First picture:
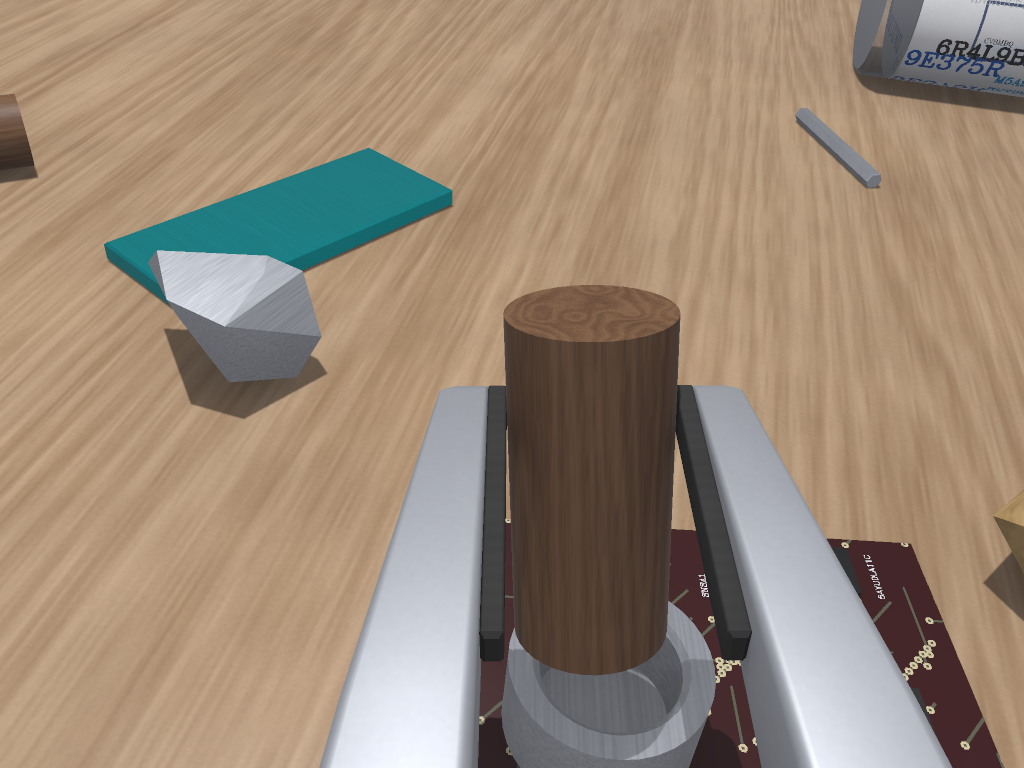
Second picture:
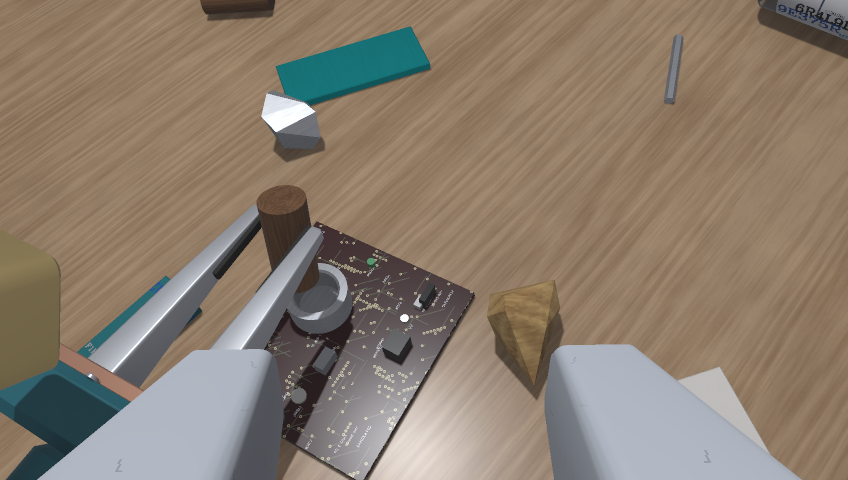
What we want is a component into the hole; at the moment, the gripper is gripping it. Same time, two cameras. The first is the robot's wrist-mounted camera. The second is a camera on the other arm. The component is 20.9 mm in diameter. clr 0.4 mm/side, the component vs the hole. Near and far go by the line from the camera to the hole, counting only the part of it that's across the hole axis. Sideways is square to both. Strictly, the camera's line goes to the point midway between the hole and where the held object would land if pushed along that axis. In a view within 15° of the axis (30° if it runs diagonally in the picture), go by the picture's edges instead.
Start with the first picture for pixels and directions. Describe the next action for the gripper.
Tilt the component's rear end 10° right and 14° to the near side, pivoting on its lower end. Shift the component 4.2 mm right and 4.1 mm to the far side. Then slide it straight in.

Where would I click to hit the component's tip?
[590, 623]

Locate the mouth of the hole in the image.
[611, 661]

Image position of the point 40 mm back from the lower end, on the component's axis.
[591, 353]

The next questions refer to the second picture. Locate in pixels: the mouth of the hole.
[315, 290]

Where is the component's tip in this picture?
[297, 277]

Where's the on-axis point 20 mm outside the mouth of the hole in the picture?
[306, 269]

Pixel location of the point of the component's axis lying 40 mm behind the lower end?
[283, 209]

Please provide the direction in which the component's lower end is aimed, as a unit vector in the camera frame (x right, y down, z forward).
[0.03, 0.76, 0.64]

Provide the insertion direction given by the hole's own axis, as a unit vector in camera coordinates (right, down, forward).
[0.08, 0.55, 0.83]

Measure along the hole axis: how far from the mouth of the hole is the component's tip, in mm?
12.9 mm

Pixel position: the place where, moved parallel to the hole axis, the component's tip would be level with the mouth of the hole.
[303, 291]

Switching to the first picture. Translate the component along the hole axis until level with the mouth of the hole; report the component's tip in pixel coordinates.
[579, 677]

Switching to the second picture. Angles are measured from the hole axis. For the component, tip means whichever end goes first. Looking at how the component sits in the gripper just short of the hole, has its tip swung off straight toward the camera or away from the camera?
Its tip has swung 14° toward the camera.
